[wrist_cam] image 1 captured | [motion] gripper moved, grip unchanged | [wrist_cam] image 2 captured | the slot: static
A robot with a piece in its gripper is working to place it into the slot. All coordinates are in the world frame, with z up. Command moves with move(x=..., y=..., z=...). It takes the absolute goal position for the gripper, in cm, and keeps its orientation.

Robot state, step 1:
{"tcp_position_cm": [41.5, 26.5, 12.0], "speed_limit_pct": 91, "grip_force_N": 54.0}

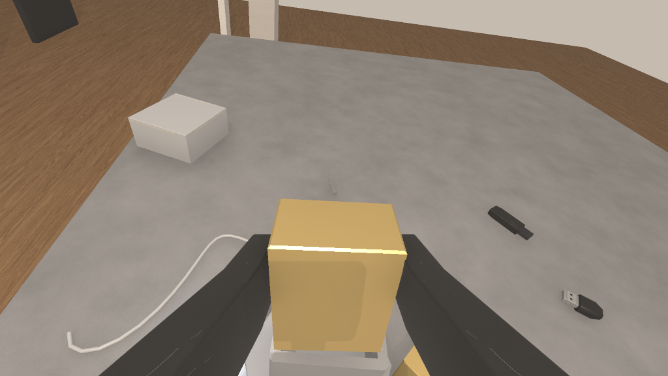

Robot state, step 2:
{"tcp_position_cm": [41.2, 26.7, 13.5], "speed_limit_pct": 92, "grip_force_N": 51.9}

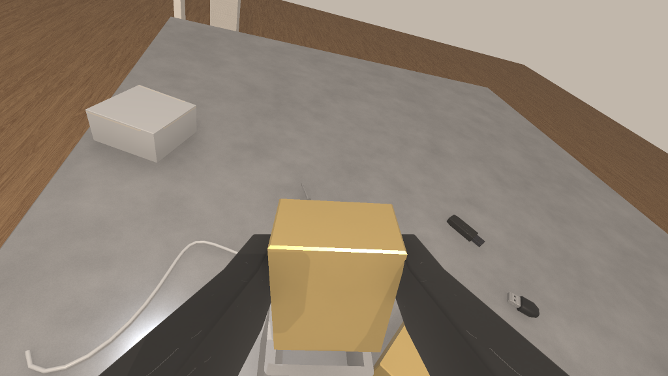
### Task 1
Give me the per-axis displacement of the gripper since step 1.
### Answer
[-0.3, 0.2, 1.5]
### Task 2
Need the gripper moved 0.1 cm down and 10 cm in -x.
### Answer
move(x=31.2, y=26.7, z=13.4)
